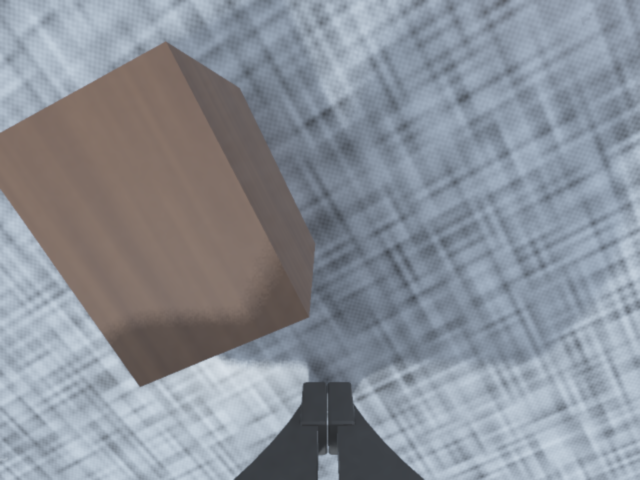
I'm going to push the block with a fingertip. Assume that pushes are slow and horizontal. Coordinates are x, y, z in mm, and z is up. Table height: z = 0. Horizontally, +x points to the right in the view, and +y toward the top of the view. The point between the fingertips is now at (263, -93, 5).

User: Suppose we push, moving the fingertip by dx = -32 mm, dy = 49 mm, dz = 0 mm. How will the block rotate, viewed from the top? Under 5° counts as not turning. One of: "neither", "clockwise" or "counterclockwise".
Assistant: clockwise

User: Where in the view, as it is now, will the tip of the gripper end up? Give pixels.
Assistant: (206, 240)

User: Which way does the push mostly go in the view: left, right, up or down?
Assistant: up
